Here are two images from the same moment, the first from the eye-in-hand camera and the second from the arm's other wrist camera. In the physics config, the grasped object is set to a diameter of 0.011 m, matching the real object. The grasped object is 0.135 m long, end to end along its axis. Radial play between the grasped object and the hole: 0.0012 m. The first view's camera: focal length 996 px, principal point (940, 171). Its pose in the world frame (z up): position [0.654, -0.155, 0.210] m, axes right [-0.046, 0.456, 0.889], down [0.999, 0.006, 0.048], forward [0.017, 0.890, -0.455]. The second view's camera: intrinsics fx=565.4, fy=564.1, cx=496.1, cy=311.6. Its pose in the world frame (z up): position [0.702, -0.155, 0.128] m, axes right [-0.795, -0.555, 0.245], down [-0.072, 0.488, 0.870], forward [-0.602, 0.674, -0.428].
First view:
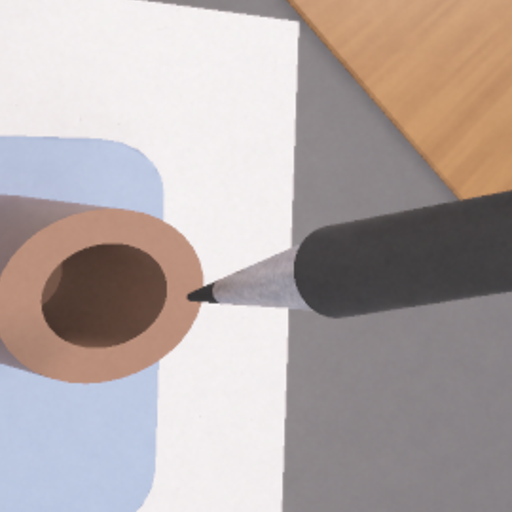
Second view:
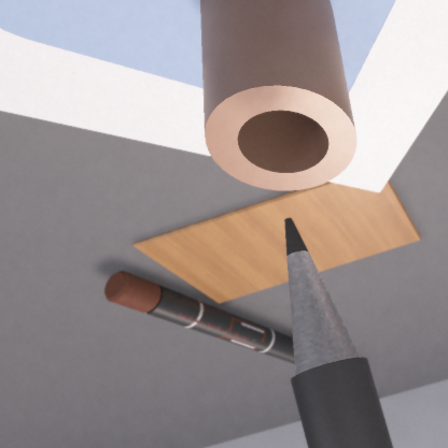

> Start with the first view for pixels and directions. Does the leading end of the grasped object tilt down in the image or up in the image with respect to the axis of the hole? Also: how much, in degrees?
Down, 14.5°

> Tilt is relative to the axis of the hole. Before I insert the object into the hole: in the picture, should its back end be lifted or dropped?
Dropped

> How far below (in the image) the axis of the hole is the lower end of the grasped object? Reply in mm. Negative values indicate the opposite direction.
-1.8

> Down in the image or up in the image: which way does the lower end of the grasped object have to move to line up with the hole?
Down

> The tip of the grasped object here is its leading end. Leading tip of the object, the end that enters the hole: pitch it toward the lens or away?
Away

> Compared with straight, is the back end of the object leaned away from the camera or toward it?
Away from the camera

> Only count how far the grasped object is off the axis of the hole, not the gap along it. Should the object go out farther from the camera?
No

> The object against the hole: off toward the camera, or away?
away
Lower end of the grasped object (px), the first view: (191, 297)
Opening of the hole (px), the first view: (107, 295)
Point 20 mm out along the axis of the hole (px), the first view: (193, 313)
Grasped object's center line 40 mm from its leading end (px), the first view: (444, 252)
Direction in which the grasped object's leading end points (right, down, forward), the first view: [-0.94, 0.16, 0.30]
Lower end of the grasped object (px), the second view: (288, 219)
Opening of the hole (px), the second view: (284, 143)
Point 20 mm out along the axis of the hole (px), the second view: (296, 249)
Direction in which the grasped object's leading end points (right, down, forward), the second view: [-0.32, -0.93, 0.18]
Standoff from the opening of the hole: 11.8 mm
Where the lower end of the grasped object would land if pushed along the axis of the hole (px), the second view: (281, 160)
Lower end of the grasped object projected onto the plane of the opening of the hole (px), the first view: (141, 287)
